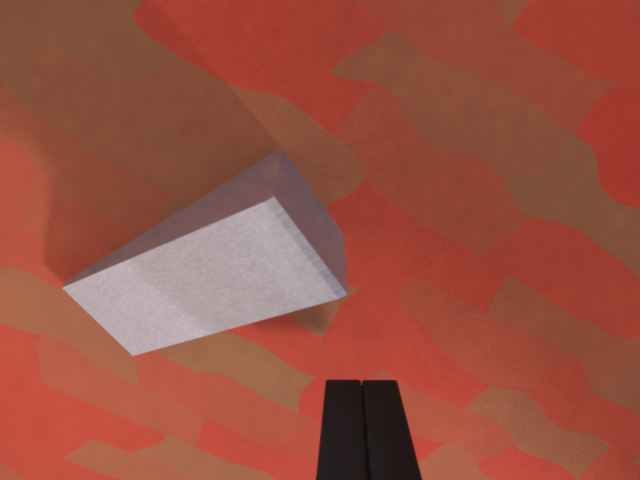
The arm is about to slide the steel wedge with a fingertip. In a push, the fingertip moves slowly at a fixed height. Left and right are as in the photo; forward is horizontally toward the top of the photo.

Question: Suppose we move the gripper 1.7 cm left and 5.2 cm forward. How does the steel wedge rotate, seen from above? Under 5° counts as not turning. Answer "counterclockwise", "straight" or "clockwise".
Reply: counterclockwise
